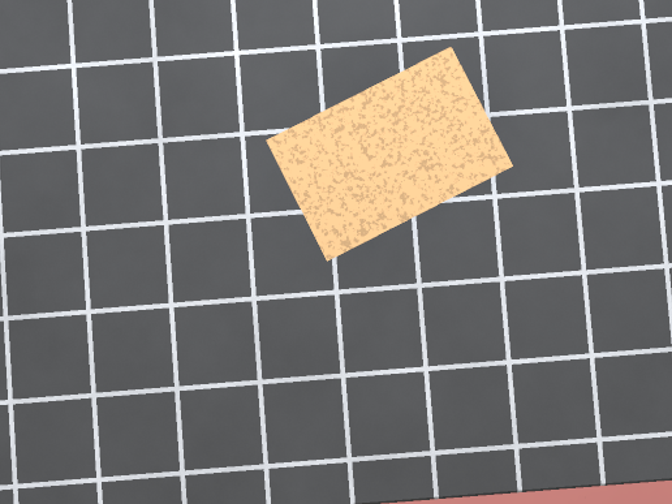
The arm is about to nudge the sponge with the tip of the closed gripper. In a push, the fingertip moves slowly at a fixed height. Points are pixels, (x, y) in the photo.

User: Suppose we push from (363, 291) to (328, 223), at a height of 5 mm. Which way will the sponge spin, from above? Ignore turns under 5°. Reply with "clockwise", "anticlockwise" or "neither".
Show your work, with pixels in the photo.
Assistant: In the photo, it goes mostly up.
The center of mass is at (389, 155).
The push's line passes left of the center of mass.
Pushing up, left of the center of mass, turns it clockwise.
Answer: clockwise
